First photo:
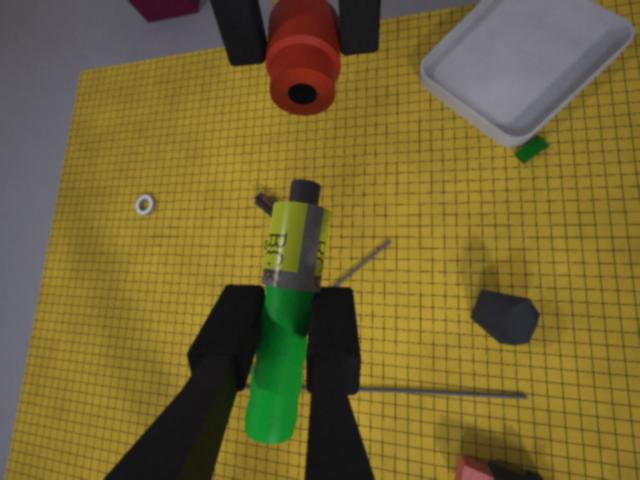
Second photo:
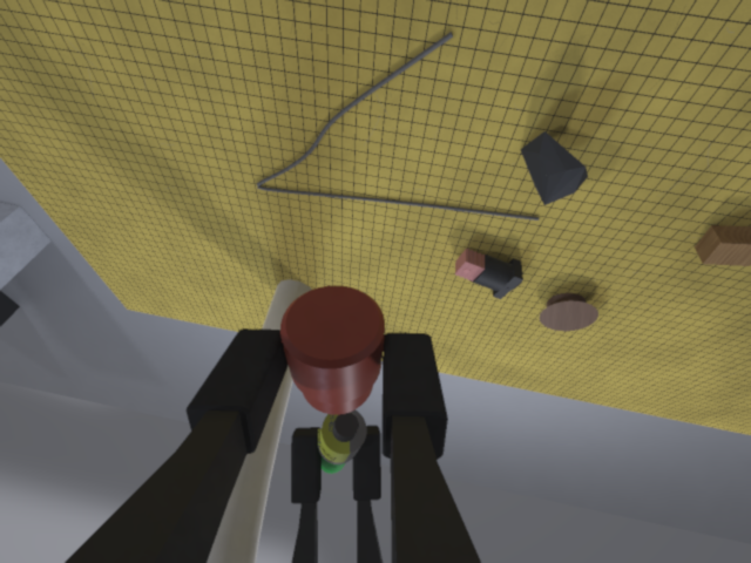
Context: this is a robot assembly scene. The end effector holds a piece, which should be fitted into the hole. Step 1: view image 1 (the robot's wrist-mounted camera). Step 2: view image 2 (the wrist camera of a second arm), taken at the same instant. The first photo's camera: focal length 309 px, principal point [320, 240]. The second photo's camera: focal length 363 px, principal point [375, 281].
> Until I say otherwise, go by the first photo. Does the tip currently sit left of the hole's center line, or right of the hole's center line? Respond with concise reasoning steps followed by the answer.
Tip at [306, 183], hole at [302, 94]
Gap along the axis ≈ 27.0 mm
Pushed straight in, it lands at [308, 93]
Its miss has a component of 6.0 px right
Scale that way ≈ 3.64 px/mm
Offset = 6.0 / 3.64 = 1.6 mm
Final answer: right
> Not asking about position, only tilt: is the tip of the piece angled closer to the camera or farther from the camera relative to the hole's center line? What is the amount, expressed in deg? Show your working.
If it were straight, the piece would be seen about 64° from end-on
It's seen about 74° from end-on
Its rear end leans 74 - 64 = 10° farther from the camera, so its tip points closer to the camera
Final answer: 10 degrees closer
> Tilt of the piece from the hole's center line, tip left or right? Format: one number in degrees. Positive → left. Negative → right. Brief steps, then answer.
Tip at [306, 183]
50 mm back along its center line: [275, 389]
If it were straight, that would be at [300, 403]
The difference has a component of 26.8 px left
At about 4.53 px/mm, that's 26.8 / 4.53 = 5.9 mm
Its rear end leans asin(5.9 / 50) = 7° that way, so its tip points right
Final answer: -7
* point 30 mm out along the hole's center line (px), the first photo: [299, 195]
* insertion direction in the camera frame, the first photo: [0.01, -0.96, 0.26]
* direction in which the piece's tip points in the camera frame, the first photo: [0.14, -0.98, 0.11]
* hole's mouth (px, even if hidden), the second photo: [337, 379]
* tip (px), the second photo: [346, 424]
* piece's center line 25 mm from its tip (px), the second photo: [338, 442]
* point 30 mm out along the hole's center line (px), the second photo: [341, 427]
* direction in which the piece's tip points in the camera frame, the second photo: [0.18, -0.57, -0.80]
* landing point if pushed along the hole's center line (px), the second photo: [344, 379]
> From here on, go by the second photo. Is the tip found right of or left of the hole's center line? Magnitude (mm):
1.7 mm right
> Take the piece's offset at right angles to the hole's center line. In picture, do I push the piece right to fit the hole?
No
